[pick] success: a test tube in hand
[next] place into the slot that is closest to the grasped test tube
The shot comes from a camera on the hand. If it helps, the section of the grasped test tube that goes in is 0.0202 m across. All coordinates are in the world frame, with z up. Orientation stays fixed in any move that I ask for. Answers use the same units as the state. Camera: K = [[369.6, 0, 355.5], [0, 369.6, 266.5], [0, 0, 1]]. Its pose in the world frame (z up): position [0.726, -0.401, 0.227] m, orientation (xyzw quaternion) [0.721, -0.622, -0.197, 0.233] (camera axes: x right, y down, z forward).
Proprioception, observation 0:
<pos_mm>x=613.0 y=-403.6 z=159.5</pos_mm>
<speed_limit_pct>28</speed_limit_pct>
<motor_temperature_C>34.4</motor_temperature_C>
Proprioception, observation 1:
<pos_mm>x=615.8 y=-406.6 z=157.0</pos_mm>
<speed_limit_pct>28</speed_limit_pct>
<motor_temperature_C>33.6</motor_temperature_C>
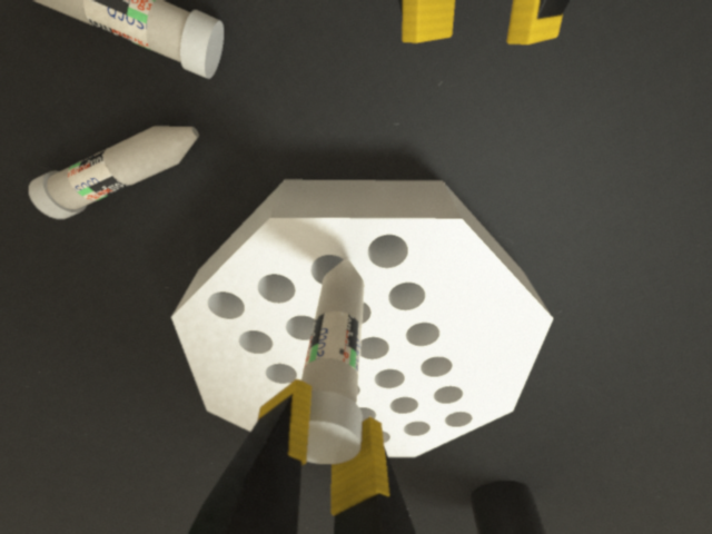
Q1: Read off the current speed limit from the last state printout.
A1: 28%

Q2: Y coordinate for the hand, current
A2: -406.6

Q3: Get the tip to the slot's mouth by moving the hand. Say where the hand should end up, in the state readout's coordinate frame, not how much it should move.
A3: x=608.7 y=-398.8 z=155.5
